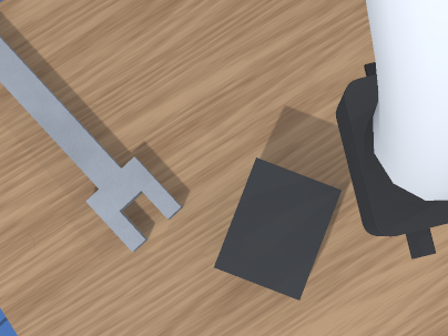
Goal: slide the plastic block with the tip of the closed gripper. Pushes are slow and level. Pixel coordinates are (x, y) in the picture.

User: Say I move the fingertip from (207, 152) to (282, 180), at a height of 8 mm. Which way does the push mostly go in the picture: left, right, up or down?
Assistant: right

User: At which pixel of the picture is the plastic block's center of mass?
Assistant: (277, 228)

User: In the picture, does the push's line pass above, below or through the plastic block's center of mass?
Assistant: Above it

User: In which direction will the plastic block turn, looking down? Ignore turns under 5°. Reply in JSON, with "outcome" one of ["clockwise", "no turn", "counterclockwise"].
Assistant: {"outcome": "clockwise"}
